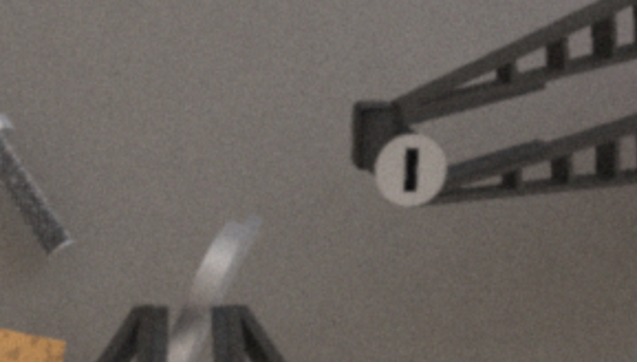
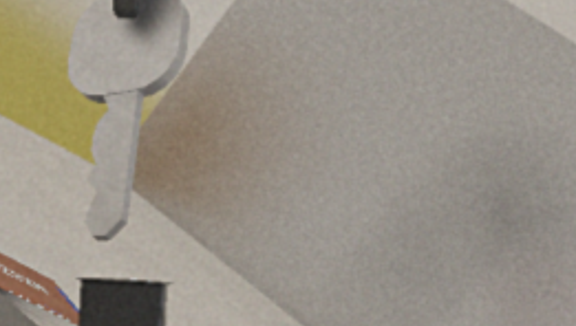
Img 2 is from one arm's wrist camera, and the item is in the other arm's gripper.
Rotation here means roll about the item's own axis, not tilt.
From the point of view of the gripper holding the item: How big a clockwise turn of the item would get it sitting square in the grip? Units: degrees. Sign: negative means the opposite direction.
-22
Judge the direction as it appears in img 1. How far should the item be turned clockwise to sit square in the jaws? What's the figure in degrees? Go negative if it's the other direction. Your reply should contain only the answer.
-22
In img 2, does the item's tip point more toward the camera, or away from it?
Toward
